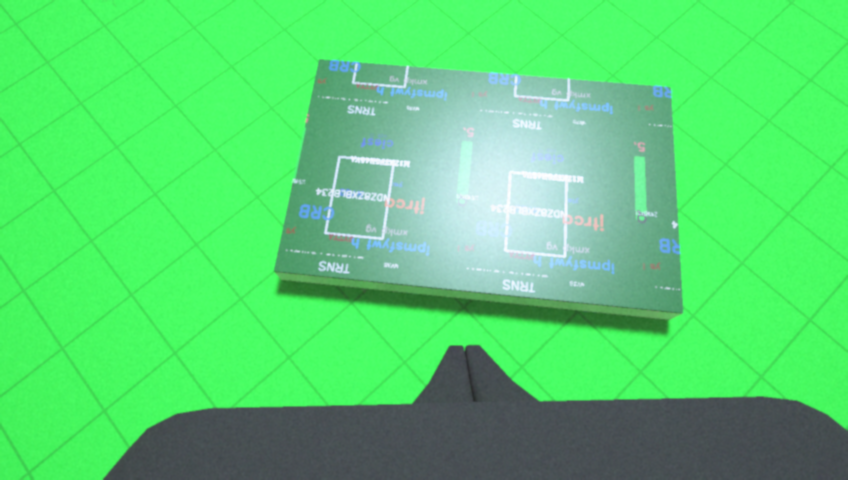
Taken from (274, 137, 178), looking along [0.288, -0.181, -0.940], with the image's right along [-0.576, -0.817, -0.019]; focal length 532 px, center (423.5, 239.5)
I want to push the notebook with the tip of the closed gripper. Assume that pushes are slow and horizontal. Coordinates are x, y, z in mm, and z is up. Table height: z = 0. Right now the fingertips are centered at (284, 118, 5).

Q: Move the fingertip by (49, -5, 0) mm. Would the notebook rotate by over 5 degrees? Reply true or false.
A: true
